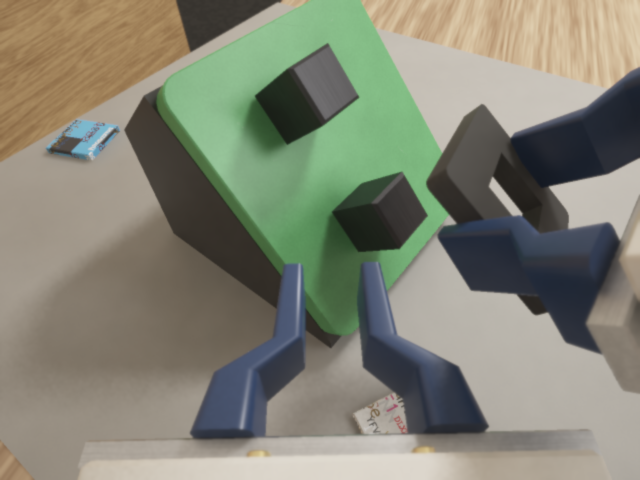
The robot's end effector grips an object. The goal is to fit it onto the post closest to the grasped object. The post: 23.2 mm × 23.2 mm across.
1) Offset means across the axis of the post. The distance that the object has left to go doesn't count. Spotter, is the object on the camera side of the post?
No
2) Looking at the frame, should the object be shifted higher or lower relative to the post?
Higher
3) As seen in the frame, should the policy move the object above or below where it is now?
Above
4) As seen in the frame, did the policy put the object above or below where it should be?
Below
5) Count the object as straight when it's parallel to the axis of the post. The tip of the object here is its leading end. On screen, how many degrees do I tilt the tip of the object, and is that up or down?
17.6°, up
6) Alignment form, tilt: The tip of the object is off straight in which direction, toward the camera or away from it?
The tip is off straight by 8.0° toward the camera.
